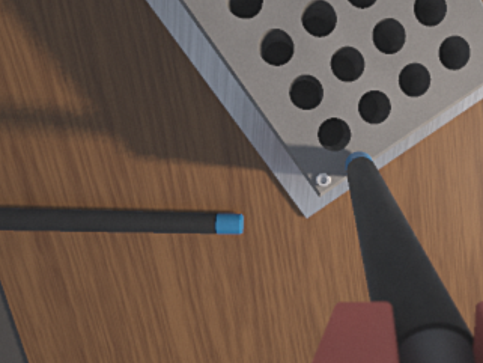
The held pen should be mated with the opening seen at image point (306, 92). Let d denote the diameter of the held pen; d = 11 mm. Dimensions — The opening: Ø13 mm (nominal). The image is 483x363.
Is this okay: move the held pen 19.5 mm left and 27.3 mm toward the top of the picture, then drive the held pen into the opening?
No. Tilt the held pen's back end 4° right and 4° toward the top of the picture, pivoting on its lower end. Then make that move, and slide it straight in.
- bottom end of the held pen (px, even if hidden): (358, 164)
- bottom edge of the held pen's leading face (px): (358, 176)
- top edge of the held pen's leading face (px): (358, 153)
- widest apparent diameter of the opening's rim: 36 px
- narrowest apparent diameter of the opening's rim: 34 px
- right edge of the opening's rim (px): (323, 92)
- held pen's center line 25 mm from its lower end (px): (364, 179)
